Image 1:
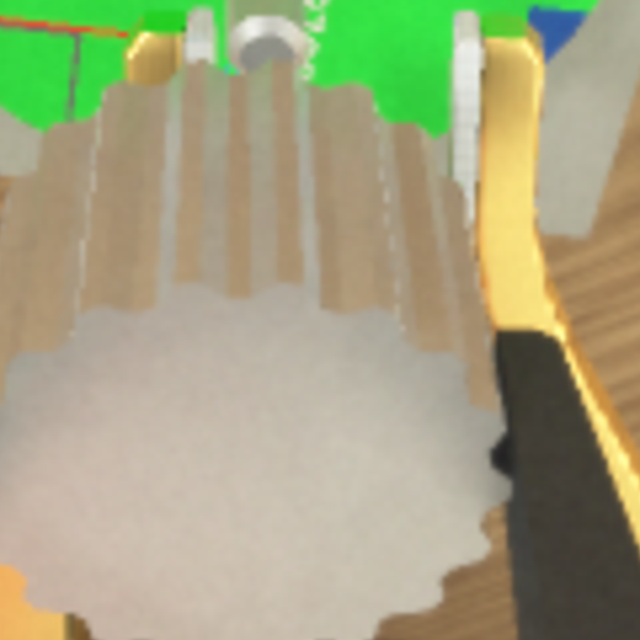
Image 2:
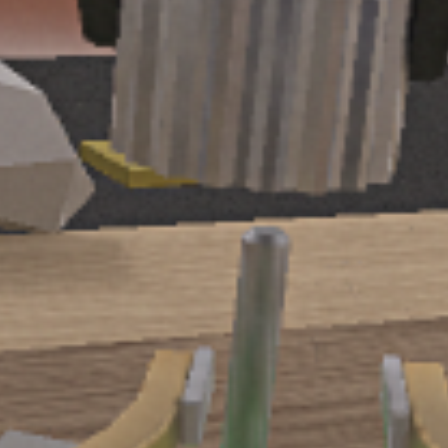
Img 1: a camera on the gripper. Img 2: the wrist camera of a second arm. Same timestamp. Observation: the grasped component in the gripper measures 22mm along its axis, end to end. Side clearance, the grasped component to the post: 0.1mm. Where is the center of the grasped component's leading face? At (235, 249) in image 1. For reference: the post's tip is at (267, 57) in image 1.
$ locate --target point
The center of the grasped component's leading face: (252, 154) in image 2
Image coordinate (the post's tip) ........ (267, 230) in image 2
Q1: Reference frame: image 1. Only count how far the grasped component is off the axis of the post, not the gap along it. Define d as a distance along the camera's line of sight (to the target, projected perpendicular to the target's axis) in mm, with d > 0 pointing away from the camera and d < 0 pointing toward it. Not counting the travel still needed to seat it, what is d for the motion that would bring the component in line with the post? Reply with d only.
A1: -8.6

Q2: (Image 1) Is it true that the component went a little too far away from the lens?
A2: Yes

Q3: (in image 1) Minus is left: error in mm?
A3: -2.6 mm
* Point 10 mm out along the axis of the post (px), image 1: (269, 139)
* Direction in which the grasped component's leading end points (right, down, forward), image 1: [-0.02, -0.50, 0.87]
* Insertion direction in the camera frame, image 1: [-0.02, -0.50, 0.87]
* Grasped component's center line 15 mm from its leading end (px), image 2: (264, 30)
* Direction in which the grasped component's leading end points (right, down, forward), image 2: [-0.09, 0.94, 0.34]
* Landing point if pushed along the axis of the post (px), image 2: (242, 247)
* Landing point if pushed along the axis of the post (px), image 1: (235, 147)
